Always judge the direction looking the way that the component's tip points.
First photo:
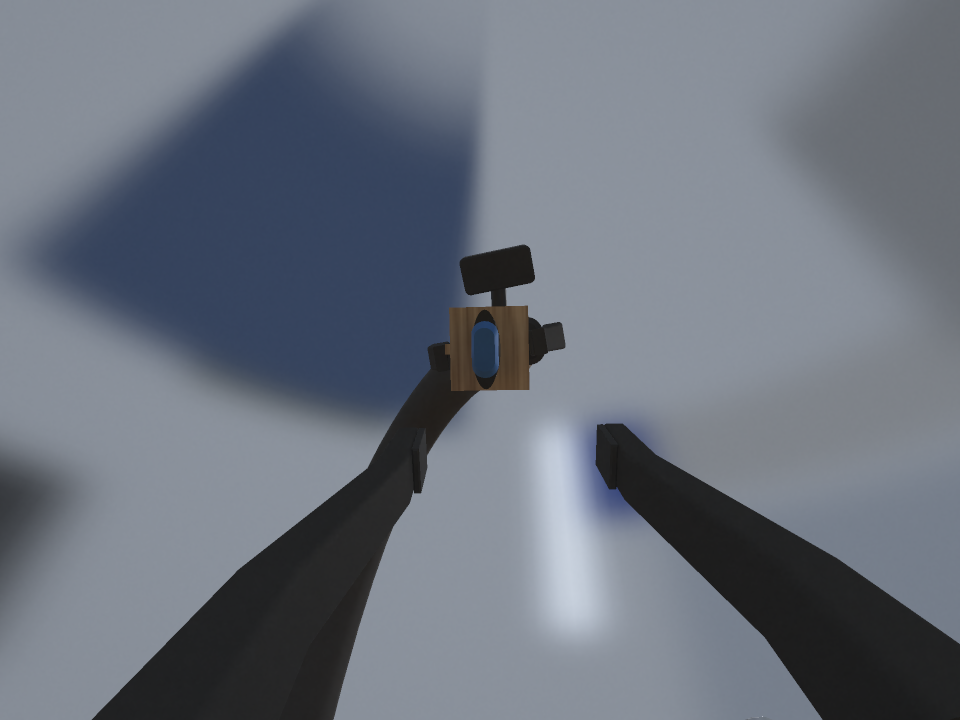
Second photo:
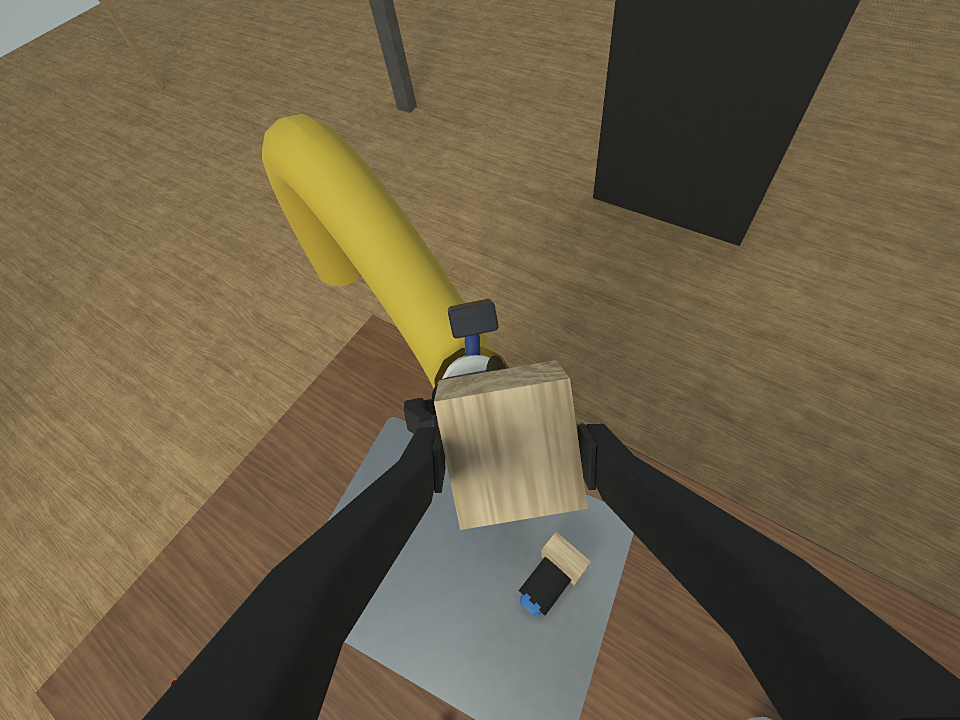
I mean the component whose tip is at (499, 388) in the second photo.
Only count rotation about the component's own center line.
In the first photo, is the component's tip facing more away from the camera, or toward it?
toward
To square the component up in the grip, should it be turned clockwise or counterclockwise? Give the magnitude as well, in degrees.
clockwise, 8.6°
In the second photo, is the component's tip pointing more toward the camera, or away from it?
away
